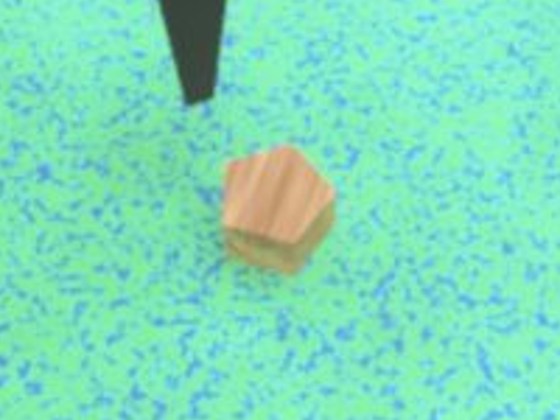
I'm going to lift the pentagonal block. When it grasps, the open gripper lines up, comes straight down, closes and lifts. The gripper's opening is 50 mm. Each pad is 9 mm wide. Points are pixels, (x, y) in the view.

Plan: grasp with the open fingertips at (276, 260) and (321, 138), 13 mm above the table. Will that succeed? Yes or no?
Yes
